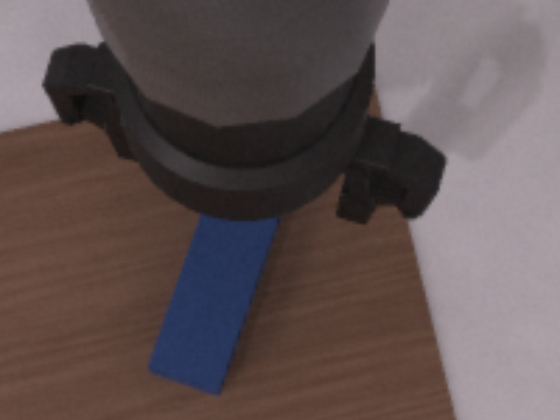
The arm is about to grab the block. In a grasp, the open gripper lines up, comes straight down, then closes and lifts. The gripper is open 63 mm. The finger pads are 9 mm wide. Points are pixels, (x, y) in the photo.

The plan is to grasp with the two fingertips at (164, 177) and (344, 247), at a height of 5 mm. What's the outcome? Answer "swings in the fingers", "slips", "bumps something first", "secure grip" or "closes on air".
secure grip
